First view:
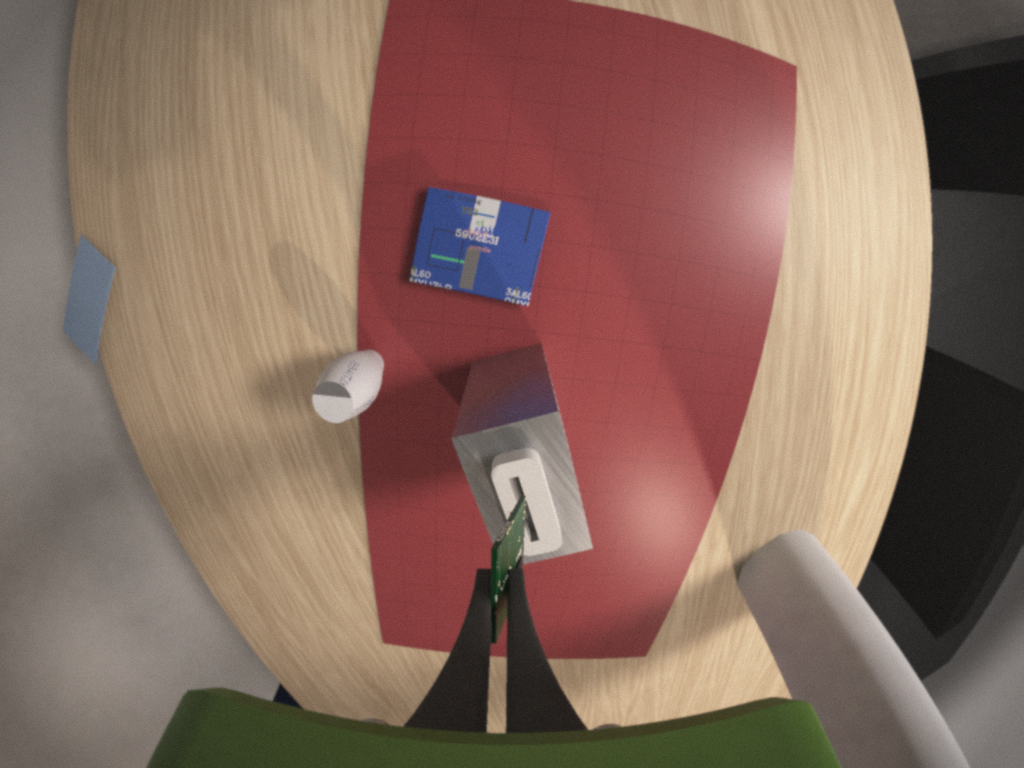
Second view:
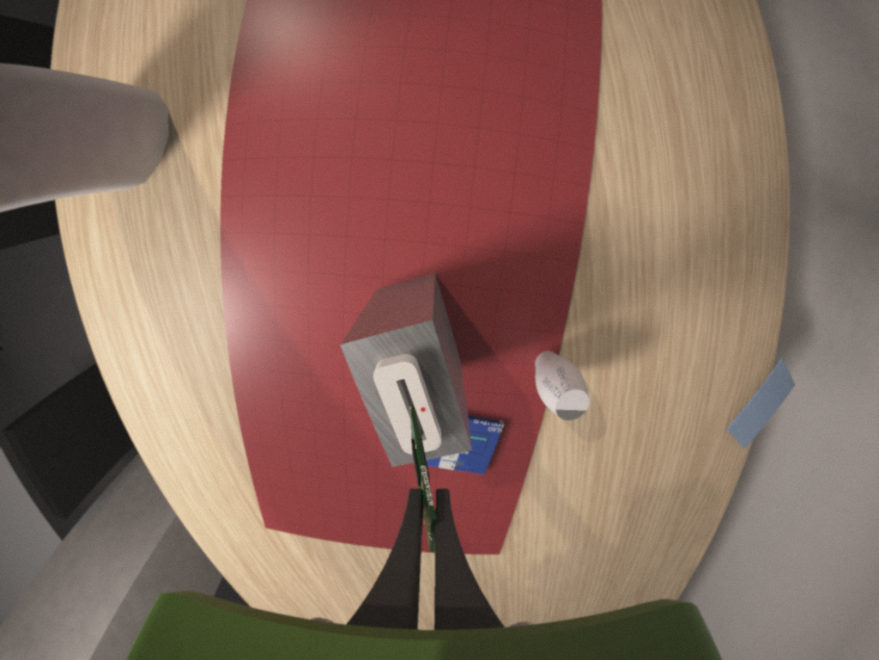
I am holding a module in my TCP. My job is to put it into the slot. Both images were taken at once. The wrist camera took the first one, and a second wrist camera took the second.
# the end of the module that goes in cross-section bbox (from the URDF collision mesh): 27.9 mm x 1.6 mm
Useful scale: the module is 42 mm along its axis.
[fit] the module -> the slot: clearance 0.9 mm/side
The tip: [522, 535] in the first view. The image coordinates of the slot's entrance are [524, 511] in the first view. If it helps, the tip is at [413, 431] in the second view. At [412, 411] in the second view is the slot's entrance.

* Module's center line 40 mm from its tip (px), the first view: [495, 595]
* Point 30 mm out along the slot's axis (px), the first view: [527, 570]
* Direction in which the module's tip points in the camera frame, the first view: [0.18, -0.05, 0.98]
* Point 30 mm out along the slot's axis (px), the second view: [406, 460]
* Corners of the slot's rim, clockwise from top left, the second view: [395, 380], [404, 378], [426, 439], [419, 441]
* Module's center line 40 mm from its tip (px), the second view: [431, 531]
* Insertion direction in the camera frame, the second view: [0.00, -0.34, 0.94]
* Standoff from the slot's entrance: 13.2 mm
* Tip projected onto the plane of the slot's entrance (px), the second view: [415, 411]
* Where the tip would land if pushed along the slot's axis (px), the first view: [521, 511]
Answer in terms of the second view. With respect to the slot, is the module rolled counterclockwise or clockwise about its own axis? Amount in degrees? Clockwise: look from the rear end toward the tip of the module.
Clockwise, 16°
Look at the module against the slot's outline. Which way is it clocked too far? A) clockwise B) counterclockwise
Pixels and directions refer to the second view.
A
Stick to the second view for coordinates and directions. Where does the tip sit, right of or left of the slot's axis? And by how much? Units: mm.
Right, 1.2 mm
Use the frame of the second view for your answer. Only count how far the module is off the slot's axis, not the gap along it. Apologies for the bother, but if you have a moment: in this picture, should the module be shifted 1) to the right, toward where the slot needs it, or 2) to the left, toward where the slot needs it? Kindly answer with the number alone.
2
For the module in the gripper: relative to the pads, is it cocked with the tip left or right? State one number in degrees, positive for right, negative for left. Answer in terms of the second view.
-11
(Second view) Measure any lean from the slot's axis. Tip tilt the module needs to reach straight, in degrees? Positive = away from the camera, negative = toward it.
+16°
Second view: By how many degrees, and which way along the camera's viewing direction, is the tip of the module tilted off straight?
16° toward the camera
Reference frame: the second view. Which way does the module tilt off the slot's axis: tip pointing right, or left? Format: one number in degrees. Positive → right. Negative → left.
-13
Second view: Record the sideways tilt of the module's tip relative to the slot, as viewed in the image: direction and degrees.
Left, 13°
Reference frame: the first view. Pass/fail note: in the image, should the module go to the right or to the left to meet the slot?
To the right
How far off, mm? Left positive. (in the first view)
1.2 mm
